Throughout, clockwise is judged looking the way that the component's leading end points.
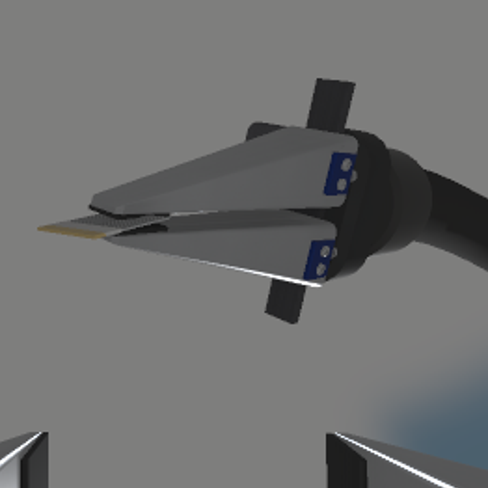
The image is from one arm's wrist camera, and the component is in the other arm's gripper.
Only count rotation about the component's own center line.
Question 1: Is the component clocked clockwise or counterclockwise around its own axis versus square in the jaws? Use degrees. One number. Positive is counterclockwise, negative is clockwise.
-11
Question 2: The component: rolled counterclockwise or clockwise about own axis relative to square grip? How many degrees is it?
11° clockwise
